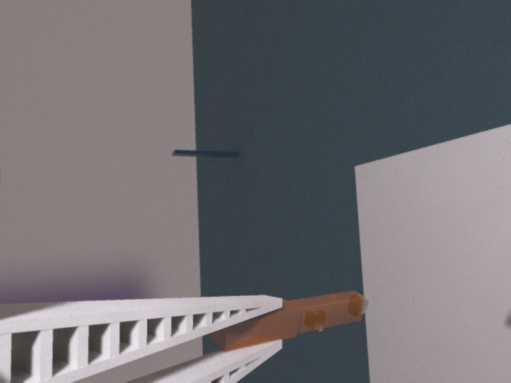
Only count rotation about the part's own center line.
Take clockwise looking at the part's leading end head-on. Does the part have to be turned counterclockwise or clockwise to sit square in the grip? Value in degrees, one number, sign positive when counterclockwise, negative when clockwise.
-14
